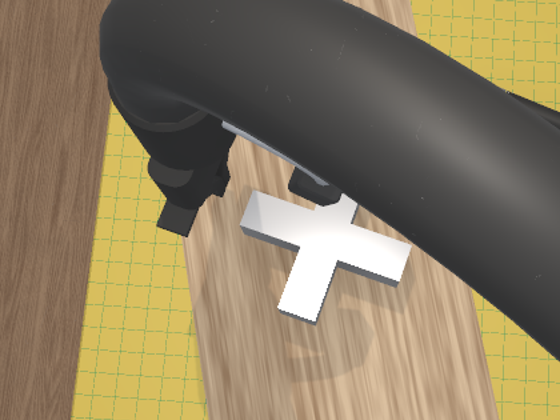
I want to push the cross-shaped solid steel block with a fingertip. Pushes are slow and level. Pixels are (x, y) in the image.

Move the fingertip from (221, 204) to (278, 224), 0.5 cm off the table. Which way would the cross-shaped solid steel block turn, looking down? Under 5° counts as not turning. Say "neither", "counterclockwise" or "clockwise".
neither

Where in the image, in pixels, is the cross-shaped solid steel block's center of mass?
(325, 239)

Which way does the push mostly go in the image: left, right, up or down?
right
